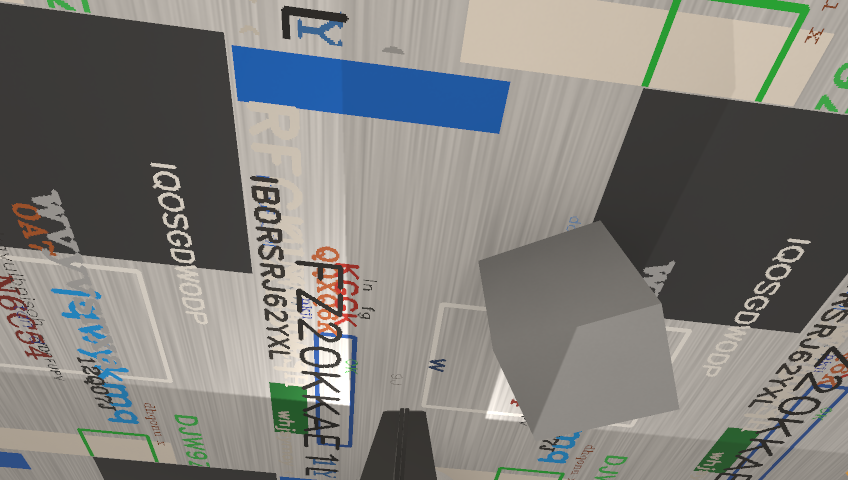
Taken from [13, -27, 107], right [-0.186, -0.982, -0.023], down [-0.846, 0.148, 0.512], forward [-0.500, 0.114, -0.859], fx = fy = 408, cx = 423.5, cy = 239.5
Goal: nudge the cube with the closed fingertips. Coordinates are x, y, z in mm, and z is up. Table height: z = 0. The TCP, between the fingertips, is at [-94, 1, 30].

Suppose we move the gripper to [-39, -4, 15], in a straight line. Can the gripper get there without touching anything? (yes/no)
yes
